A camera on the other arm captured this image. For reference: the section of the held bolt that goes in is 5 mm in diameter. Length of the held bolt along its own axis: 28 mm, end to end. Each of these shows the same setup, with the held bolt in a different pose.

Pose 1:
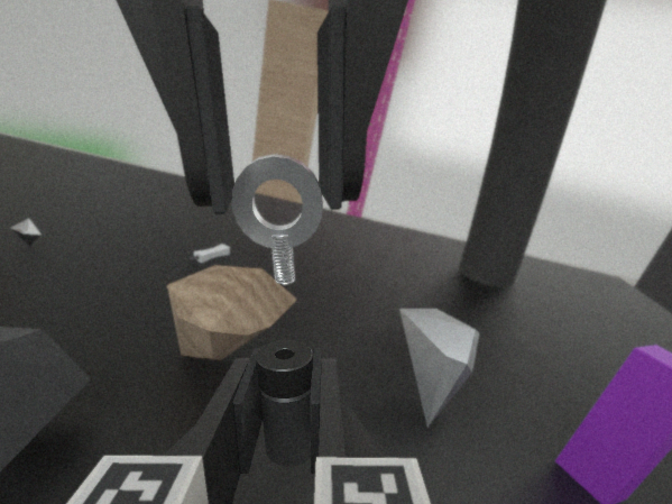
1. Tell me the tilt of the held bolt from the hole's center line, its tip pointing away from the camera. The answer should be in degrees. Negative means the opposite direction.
+3.5
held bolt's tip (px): (285, 280)

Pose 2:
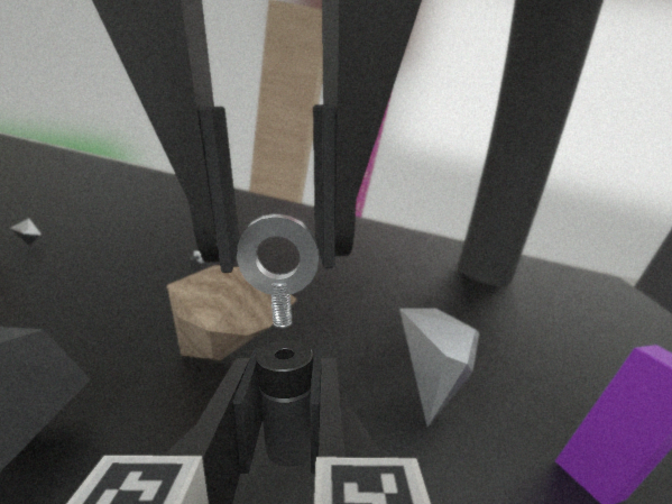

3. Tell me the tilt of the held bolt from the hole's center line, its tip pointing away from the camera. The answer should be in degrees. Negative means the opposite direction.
0.0
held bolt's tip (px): (282, 323)

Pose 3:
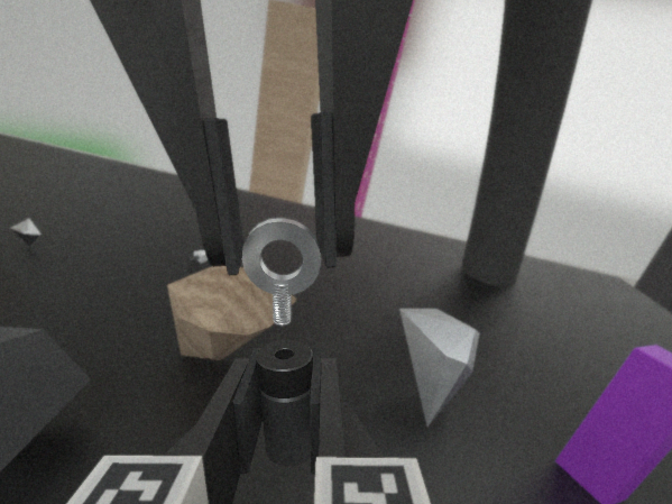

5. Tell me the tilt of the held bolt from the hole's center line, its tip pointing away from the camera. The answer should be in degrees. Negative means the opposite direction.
+3.5
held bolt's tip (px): (282, 320)

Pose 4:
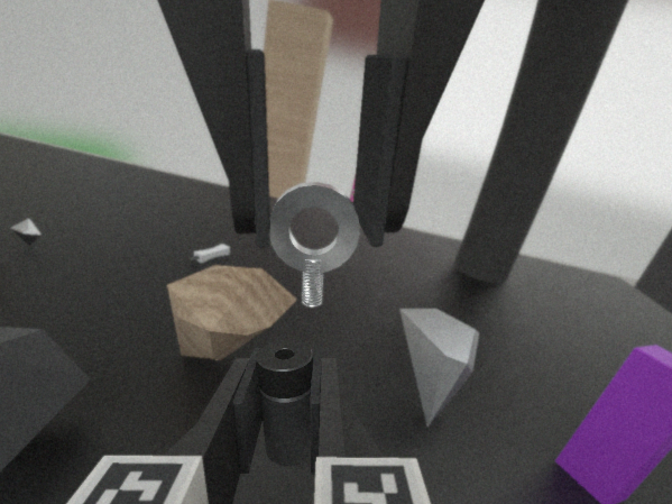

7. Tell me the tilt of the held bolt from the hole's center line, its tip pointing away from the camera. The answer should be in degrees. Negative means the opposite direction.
+4.9
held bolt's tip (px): (312, 302)

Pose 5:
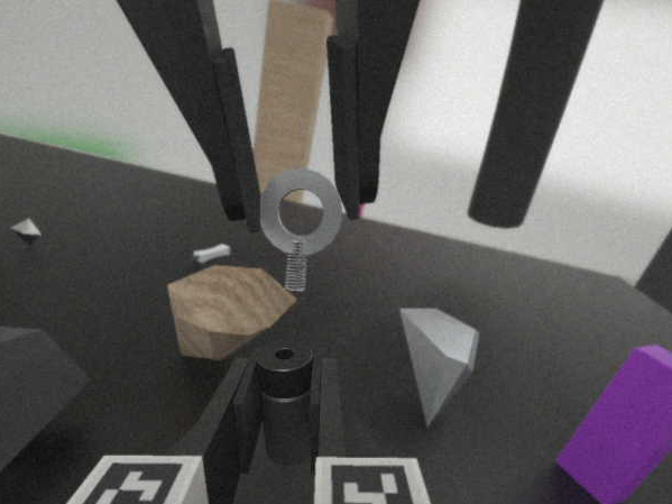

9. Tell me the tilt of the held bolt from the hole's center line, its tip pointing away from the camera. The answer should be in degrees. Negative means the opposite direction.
-14.5
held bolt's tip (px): (294, 289)

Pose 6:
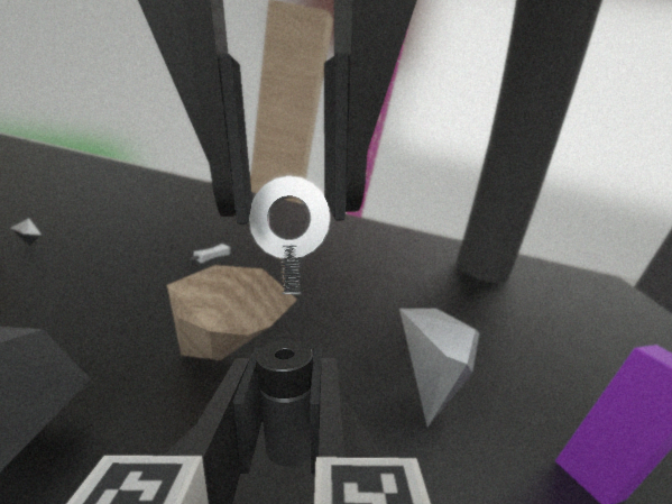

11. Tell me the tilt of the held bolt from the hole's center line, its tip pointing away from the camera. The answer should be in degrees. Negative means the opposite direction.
-25.9
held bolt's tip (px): (291, 294)

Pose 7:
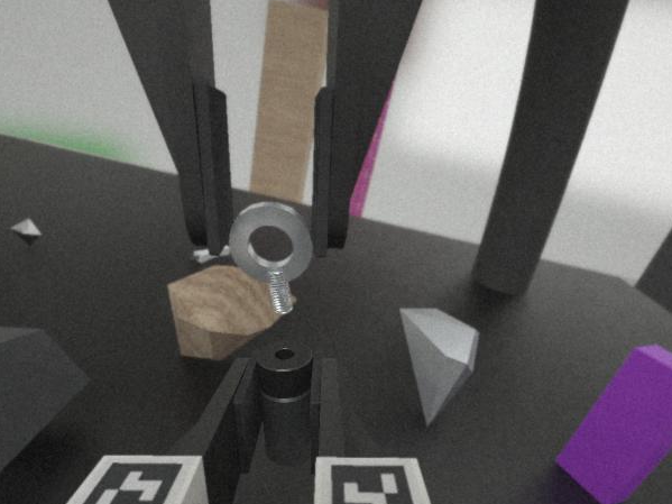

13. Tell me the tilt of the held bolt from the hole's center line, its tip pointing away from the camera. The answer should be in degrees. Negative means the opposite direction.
+6.3
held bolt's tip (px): (283, 309)

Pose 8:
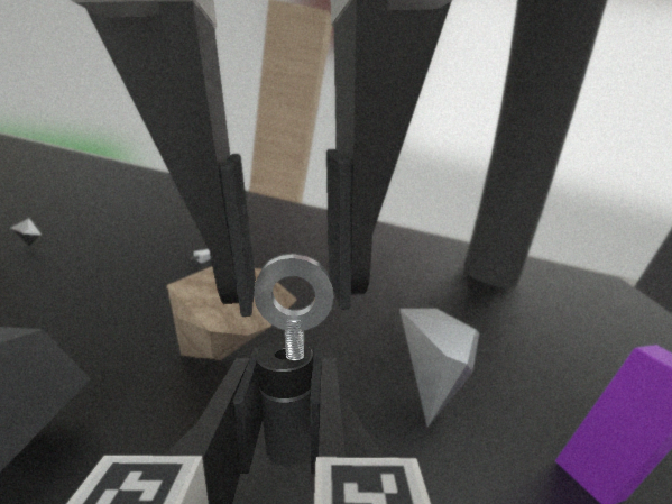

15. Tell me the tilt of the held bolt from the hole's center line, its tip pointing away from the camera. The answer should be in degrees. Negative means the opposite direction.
-0.1
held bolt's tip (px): (295, 356)
